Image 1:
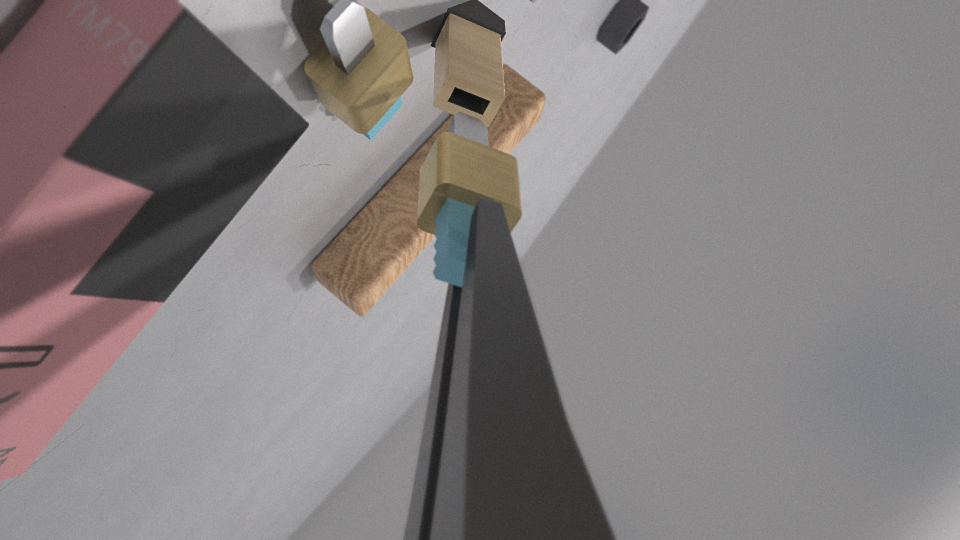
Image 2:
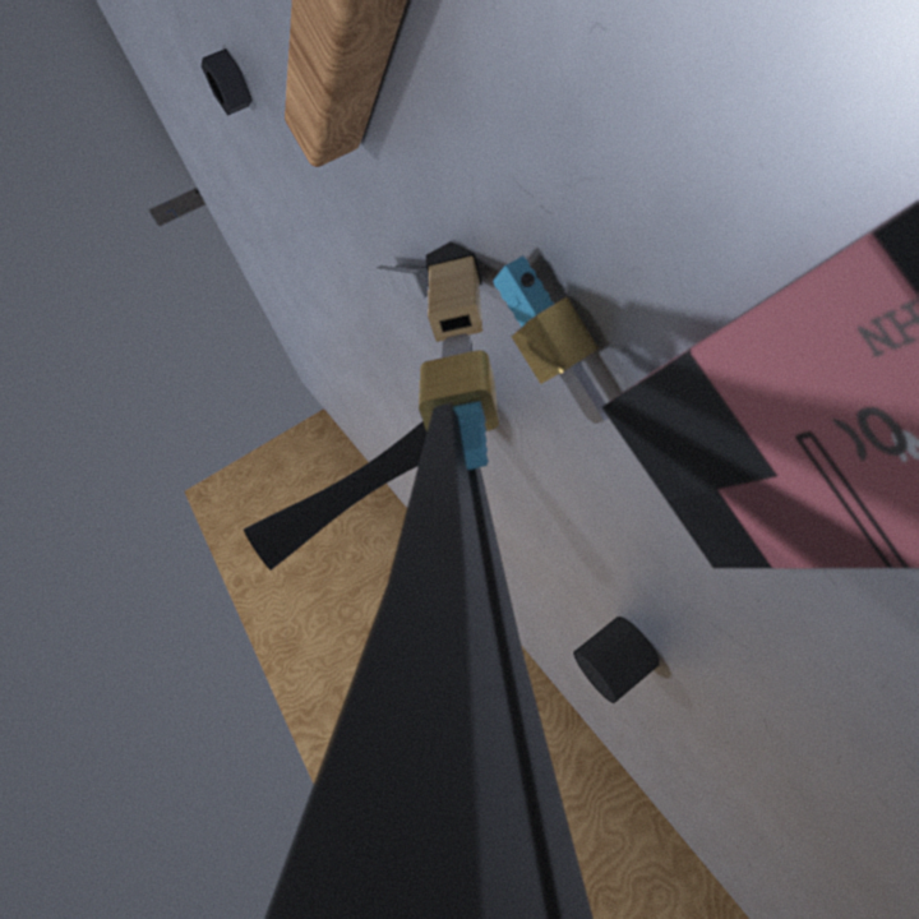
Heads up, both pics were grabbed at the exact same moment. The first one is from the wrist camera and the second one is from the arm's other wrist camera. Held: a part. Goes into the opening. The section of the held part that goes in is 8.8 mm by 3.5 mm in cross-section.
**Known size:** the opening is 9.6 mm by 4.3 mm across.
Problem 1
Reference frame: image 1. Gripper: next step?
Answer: It's lined up and straight, so push it straight in.
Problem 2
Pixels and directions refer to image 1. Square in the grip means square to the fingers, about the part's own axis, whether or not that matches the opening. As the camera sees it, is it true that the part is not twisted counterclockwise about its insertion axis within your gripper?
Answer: Yes
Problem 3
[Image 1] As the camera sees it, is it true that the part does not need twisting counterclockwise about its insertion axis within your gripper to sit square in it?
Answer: No
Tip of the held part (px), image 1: [468, 118]
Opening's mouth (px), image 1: [469, 101]
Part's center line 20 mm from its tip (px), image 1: [468, 169]
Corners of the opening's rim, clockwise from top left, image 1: [455, 87], [489, 101], [482, 114], [448, 101]
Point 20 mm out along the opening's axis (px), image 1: [469, 148]
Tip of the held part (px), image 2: [457, 338]
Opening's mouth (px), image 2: [455, 323]
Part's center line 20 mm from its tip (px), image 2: [458, 377]
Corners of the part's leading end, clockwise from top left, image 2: [447, 336], [465, 333], [466, 339], [449, 342]
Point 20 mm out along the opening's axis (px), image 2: [456, 361]
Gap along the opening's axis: 8.1 mm
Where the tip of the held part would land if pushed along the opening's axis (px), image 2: [456, 323]
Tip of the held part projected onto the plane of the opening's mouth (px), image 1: [467, 100]
